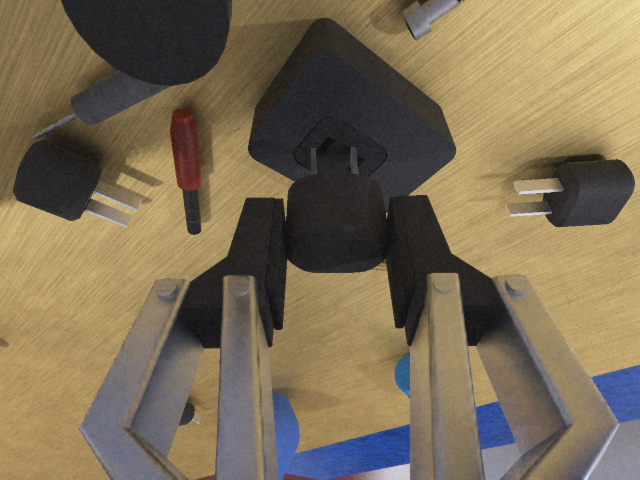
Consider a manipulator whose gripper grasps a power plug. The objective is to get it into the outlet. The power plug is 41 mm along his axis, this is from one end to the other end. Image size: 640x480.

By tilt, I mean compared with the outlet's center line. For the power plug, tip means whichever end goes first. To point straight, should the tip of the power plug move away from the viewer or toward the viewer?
away

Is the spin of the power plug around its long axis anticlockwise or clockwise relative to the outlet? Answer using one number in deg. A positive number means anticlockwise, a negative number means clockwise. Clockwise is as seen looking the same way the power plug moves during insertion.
37

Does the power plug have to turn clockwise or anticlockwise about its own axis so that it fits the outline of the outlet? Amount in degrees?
37 degrees clockwise

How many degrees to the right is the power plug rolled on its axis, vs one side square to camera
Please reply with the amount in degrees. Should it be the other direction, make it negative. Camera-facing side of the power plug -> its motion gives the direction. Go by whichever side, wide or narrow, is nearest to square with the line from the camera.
2

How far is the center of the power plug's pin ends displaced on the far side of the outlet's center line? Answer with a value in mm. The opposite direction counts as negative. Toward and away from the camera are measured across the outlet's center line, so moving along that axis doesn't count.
-1.7

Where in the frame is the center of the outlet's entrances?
(340, 156)

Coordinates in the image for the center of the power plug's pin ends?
(333, 154)

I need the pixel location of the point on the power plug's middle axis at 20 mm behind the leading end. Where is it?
(335, 199)

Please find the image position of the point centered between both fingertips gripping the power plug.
(336, 220)

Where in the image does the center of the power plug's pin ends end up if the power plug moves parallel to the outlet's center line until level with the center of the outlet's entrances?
(333, 152)

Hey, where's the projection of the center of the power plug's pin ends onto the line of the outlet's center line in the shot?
(340, 158)
